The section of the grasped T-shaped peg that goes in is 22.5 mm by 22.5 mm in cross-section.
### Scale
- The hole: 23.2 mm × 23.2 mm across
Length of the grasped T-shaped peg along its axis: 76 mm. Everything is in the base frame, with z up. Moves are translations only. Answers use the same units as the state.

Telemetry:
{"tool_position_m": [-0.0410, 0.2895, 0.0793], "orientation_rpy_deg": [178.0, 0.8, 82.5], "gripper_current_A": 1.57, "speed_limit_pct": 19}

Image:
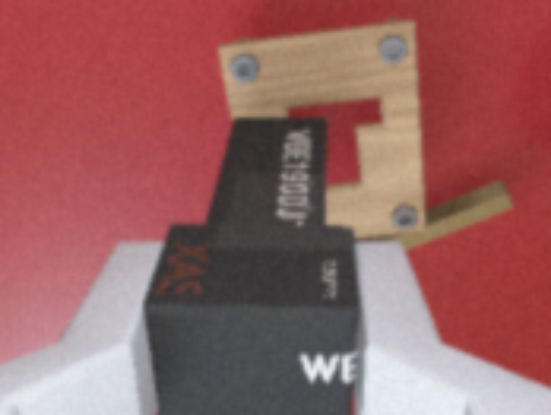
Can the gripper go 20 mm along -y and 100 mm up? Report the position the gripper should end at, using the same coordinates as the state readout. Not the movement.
[-0.0410, 0.2695, 0.1793]
